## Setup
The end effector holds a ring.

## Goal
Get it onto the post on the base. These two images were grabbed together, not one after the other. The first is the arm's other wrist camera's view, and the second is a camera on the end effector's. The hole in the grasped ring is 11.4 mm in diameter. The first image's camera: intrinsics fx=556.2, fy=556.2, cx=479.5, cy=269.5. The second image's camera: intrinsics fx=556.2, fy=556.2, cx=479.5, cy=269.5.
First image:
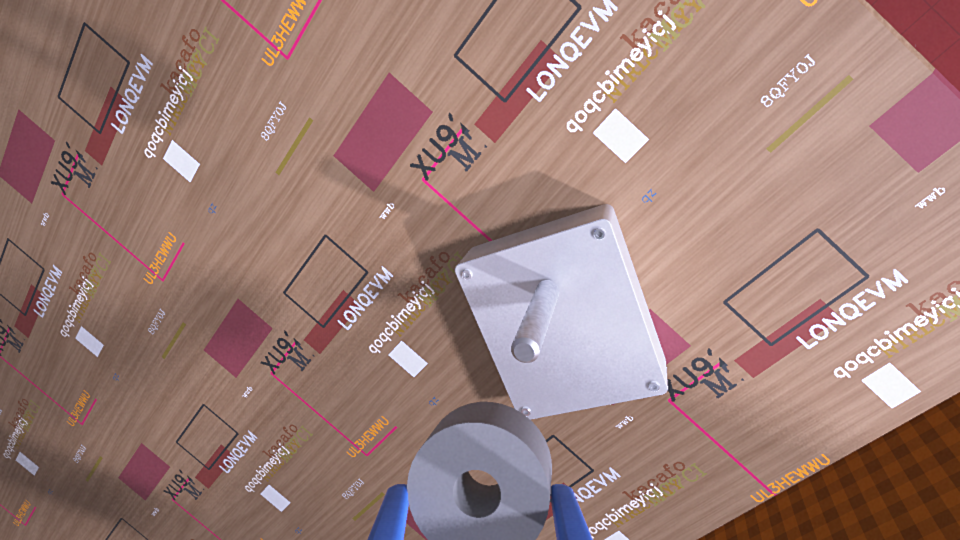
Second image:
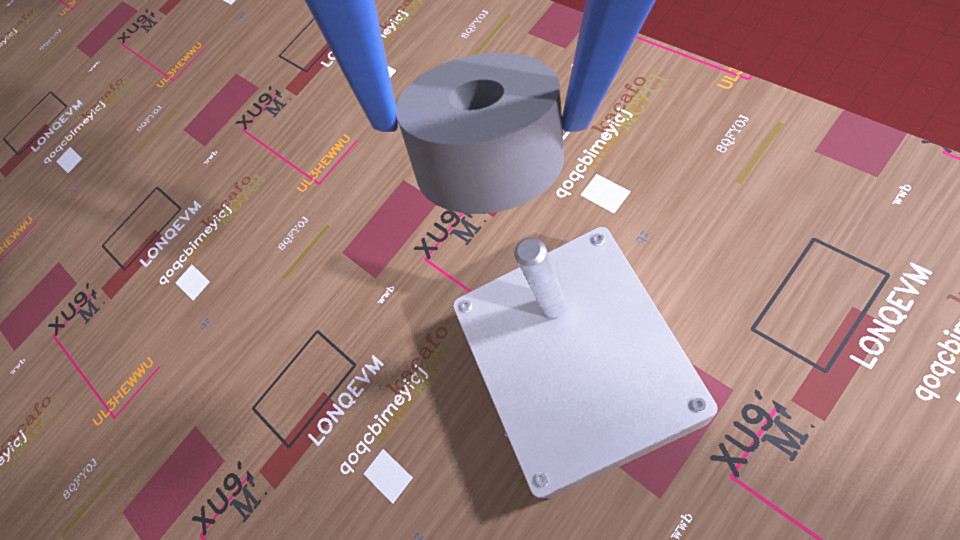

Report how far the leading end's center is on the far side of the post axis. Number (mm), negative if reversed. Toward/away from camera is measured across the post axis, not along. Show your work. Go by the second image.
The second image: leading end at (489, 164), post at (529, 249)
The first image: leading end at (487, 464), post at (524, 352)
Let g be the gap along the axis, d the offset away from the second image's camera, and s the offset to the right in the second image
s ≈ -0.4 mm
In the second image it looks 21.3 mm out along the axis: 0.45 g + 0.89 d = 21.3
In the first image it looks 30.7 mm out along the axis: 0.52 g - 0.69 d - 0.5 s = 30.7
Solving: g = 54.1 mm, d = -3.4 mm
Answer: -3.4
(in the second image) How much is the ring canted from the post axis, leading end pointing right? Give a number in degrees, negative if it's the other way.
-11
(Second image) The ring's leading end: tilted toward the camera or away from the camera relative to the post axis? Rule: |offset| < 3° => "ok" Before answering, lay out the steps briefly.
If it were straight, the ring would be seen about 36° from end-on
It's seen about 53° from end-on
Its rear end leans 53 - 36 = 17° away from the camera, so its leading end points toward the camera
Answer: toward
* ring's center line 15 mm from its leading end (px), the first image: (478, 489)
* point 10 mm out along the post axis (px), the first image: (518, 367)
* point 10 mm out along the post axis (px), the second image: (523, 236)
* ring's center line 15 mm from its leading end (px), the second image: (478, 105)
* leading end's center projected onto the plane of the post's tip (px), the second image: (531, 258)
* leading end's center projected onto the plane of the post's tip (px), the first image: (525, 360)
